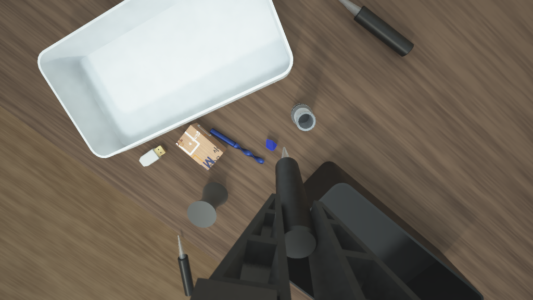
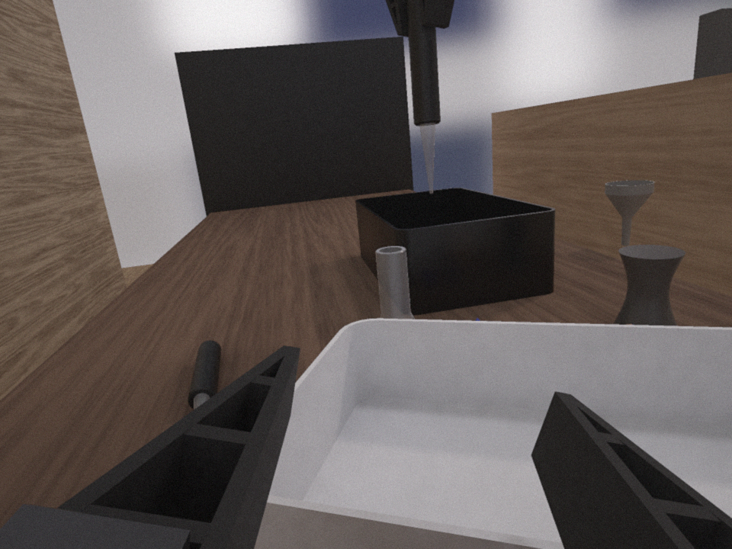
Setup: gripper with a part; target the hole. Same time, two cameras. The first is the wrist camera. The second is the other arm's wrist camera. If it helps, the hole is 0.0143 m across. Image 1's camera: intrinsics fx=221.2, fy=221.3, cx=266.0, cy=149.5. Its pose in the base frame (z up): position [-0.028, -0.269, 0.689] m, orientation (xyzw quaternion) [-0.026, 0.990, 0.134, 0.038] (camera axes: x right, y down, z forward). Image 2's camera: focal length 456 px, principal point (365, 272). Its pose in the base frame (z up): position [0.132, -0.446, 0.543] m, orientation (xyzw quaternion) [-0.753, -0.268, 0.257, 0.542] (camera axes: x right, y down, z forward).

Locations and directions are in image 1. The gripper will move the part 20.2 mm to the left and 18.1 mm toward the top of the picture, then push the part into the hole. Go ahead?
No. That move goes the wrong way. Swing the part's rear end 3° to the left and 4° toward the top of the picture, pivoting on its tip. Shift the part 20.2 mm to the right and 18.1 mm toward the top of the picture. Then guide it straight in.
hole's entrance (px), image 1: (305, 121)
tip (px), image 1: (284, 147)
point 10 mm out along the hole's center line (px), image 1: (306, 122)
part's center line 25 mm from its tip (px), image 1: (285, 159)
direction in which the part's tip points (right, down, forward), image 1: [0.03, -0.34, 0.94]
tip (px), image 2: (431, 193)
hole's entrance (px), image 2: (390, 249)
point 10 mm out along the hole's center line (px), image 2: (389, 234)
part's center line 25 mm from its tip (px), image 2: (428, 150)
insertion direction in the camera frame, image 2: [0.10, 0.96, 0.28]
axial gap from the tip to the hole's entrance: 32.1 mm
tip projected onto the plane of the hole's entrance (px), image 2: (434, 245)
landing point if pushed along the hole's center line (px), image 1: (284, 139)
